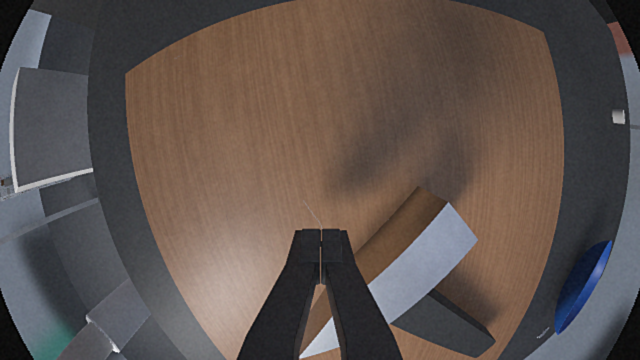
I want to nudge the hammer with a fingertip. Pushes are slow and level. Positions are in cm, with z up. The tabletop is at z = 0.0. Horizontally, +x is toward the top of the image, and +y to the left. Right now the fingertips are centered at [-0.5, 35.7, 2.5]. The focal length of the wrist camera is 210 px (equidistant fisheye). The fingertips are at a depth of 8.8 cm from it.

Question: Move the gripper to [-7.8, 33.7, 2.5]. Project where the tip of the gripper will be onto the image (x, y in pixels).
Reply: [351, 340]

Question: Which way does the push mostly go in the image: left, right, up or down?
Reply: down

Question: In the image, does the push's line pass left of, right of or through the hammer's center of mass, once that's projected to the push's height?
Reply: Left of it

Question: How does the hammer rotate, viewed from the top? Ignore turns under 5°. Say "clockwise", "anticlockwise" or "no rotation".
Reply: anticlockwise

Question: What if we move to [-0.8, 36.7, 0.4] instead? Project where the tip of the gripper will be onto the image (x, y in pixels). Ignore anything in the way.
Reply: [301, 228]

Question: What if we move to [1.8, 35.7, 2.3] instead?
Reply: [321, 190]
